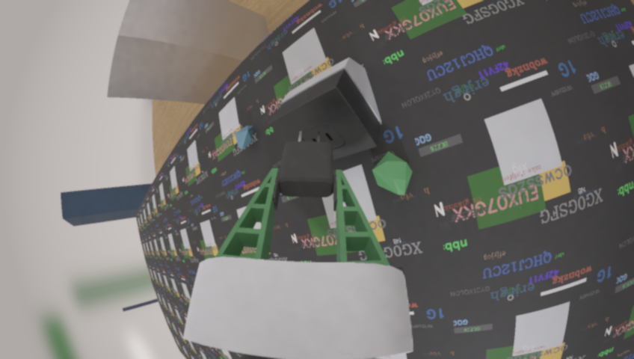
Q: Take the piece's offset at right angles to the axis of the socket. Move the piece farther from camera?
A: Yes

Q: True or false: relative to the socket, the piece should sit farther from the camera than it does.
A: True

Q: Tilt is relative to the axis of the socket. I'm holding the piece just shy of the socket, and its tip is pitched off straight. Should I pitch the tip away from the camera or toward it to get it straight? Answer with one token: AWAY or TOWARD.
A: TOWARD

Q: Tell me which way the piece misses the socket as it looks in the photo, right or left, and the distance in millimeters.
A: Left, 10 millimeters

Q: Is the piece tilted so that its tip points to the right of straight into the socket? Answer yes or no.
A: no

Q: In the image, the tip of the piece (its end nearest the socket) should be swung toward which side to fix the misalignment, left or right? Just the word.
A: right

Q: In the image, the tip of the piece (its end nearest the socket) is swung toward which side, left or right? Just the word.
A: left

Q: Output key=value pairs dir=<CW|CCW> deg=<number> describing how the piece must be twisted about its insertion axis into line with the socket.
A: dir=CCW deg=38

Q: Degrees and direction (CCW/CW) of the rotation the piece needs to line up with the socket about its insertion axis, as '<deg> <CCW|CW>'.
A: 38 CCW
